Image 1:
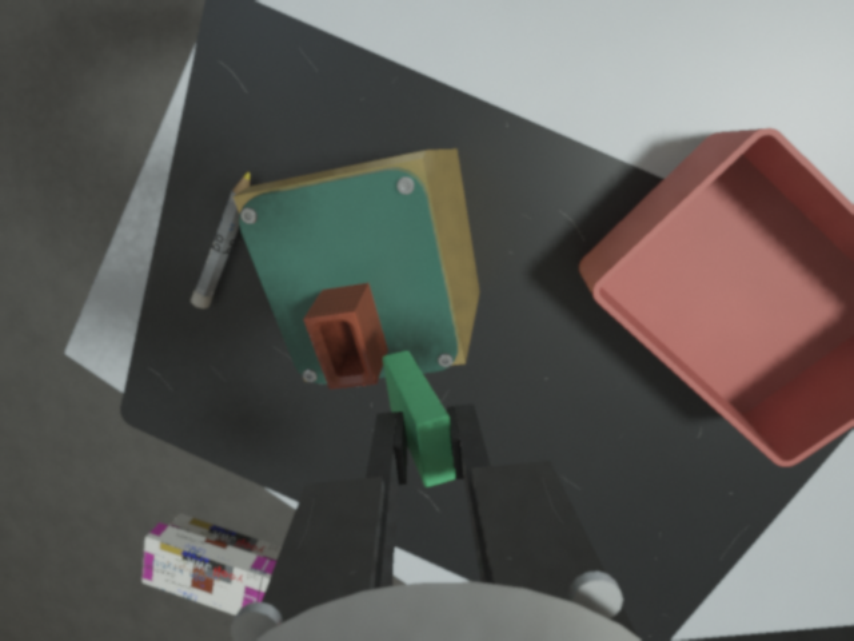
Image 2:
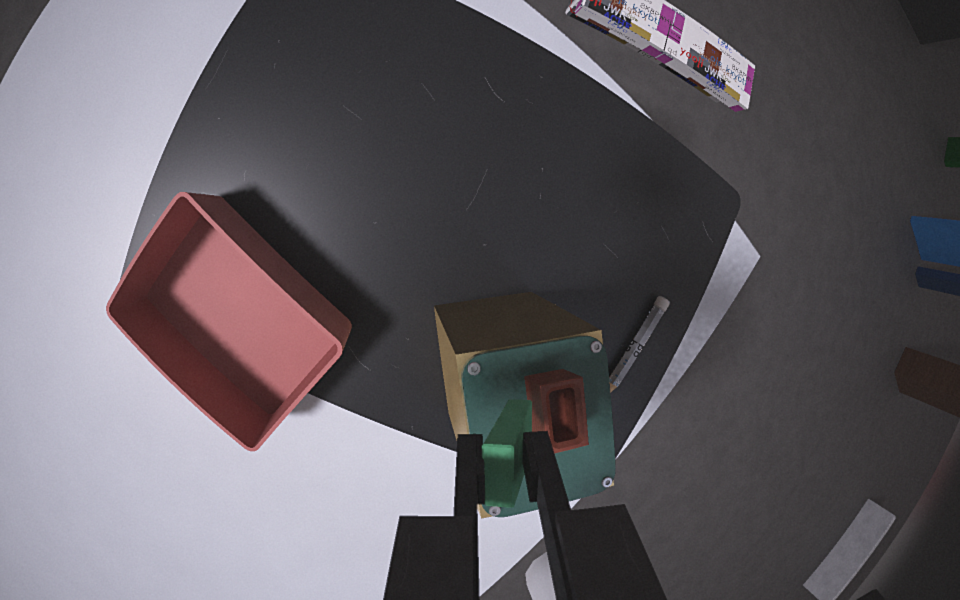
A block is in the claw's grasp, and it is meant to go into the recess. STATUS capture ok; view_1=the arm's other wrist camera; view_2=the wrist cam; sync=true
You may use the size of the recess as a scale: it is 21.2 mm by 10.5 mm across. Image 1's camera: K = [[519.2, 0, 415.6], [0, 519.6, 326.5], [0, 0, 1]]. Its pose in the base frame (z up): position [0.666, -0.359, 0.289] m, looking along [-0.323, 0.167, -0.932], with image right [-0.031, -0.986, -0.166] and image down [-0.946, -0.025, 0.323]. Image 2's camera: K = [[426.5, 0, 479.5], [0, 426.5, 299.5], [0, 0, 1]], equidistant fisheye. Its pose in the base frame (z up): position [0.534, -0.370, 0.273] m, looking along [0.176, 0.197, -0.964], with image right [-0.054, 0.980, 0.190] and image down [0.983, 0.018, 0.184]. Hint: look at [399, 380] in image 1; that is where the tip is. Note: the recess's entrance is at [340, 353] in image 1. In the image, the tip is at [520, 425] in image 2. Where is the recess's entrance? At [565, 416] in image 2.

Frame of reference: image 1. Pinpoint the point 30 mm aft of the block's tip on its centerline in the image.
[427, 435]
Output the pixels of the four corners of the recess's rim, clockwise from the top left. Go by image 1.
[316, 327], [346, 323], [364, 377], [335, 381]
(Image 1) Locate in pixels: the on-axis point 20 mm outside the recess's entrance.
[324, 389]
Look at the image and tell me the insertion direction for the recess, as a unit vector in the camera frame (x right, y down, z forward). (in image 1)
[0.13, -0.50, 0.86]
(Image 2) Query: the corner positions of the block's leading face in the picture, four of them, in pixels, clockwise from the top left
[509, 400], [530, 400], [530, 449], [510, 448]
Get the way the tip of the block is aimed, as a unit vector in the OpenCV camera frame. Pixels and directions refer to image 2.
[0.24, -0.09, 0.97]
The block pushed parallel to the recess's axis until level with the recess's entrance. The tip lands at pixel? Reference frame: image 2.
[511, 416]
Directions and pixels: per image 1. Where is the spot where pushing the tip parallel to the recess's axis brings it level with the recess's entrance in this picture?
[405, 357]
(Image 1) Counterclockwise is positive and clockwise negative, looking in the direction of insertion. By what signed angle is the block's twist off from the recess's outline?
-6.1°
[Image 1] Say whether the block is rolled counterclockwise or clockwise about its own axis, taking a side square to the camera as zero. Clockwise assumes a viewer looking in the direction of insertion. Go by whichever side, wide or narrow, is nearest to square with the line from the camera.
clockwise
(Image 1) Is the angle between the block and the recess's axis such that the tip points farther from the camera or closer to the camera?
farther
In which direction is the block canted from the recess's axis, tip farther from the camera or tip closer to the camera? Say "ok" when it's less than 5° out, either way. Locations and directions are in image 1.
farther
